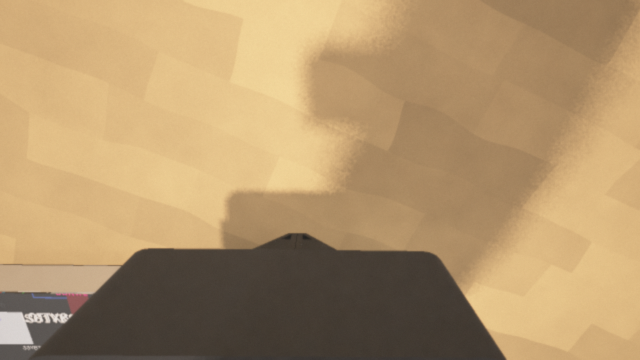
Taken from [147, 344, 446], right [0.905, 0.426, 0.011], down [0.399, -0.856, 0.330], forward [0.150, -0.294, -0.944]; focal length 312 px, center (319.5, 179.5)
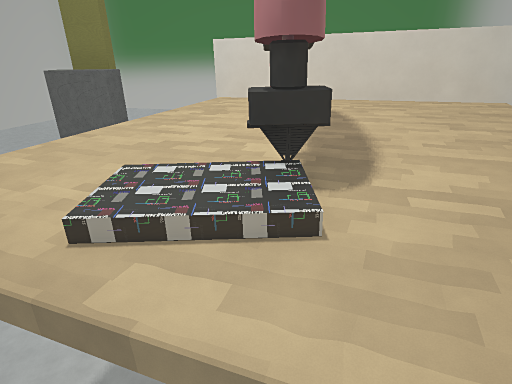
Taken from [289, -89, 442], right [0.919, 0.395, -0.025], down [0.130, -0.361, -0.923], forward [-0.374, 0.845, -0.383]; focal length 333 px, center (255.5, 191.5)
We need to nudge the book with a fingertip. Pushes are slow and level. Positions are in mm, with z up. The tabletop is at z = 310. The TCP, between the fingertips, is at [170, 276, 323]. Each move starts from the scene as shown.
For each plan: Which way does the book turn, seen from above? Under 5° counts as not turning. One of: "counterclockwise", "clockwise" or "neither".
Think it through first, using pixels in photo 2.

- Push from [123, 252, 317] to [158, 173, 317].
Center of mass: [205, 194]
Path: [243, 167] to [242, 196]
Looking along the push, its line passes 35 mm left of the center of mass.
Pushing on the left turns it clockwise.
Answer: clockwise

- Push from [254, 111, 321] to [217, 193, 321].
Center of mass: [205, 194]
Path: [329, 243] to [308, 192]
Looking along the push, its line passes 97 mm right of the center of mass.
Pushing on the right turns it counterclockwise.
Answer: counterclockwise

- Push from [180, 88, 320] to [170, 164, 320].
Center of mass: [205, 194]
Path: [218, 240] to [249, 198]
Looking along the push, its line passes 44 mm right of the center of mass.
Pushing on the right turns it counterclockwise.
Answer: counterclockwise

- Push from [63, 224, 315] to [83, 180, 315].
Center of mass: [205, 194]
Path: [188, 171] to [180, 186]
Looking along the push, its line passes 31 mm right of the center of mass.
Pushing on the right turns it counterclockwise.
Answer: counterclockwise

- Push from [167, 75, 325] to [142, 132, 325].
Center of mass: [205, 194]
Path: [192, 239] to [204, 202]
Looking along the push, its line passes 3 mm right of the center of mass.
That leaves almost no lever to turn it.
Answer: neither
